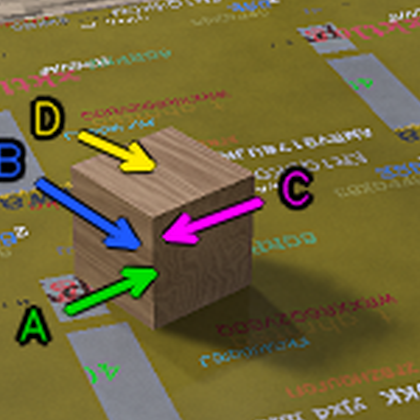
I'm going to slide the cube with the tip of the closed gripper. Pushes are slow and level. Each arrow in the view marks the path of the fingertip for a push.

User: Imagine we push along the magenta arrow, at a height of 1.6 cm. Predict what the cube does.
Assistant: It slides along with almost no turn.
